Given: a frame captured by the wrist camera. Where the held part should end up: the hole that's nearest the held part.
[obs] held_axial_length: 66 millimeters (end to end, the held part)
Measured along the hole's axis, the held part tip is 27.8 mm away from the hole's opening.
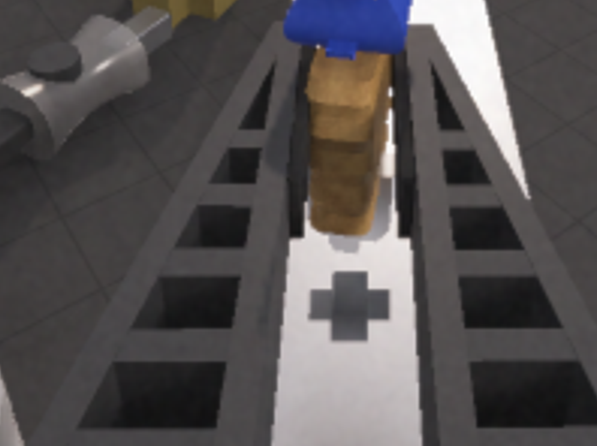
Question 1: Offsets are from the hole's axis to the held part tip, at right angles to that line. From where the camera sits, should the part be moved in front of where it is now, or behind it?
behind

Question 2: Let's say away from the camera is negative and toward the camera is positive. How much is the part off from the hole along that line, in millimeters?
+5.8 mm

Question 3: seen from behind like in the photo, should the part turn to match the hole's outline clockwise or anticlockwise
anticlockwise

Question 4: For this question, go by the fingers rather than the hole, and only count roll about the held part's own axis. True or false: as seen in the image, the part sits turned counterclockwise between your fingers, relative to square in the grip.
False

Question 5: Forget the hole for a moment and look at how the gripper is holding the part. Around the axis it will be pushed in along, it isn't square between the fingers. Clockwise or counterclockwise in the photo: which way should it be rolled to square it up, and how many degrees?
counterclockwise, 9 degrees

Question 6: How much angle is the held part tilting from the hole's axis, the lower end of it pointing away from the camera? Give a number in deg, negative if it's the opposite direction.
0

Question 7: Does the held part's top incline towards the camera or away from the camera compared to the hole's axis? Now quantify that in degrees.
0 degrees

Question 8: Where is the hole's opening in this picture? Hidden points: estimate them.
(349, 304)

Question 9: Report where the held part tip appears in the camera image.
(351, 230)

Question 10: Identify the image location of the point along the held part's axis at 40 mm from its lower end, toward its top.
(354, 47)

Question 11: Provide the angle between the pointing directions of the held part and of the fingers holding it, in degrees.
90 degrees

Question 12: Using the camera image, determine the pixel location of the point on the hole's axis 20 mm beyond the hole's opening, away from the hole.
(350, 235)

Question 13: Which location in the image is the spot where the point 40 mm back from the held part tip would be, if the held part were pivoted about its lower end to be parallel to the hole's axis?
(354, 47)

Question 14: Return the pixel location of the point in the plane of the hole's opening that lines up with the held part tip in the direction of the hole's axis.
(349, 330)
